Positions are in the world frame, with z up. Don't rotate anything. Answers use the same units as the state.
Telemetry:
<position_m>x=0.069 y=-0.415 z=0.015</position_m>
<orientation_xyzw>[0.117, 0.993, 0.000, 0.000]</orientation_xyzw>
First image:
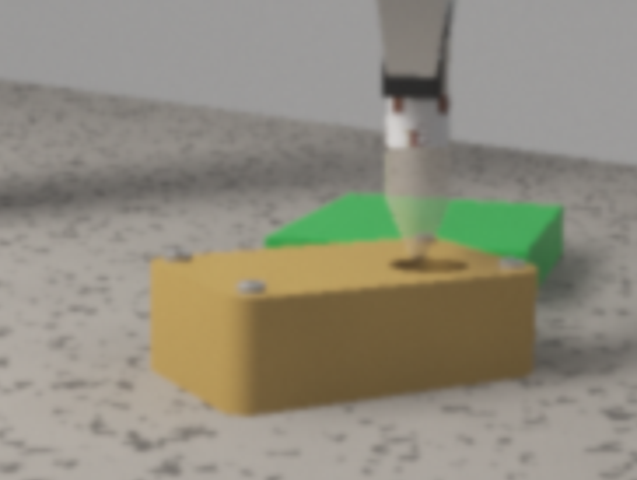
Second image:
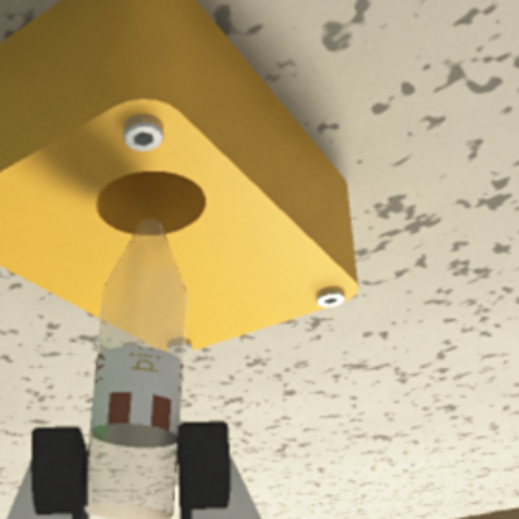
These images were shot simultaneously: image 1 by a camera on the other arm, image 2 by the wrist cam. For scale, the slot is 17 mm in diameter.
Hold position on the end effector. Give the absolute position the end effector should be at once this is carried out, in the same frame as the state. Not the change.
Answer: x=0.069 y=-0.415 z=0.015
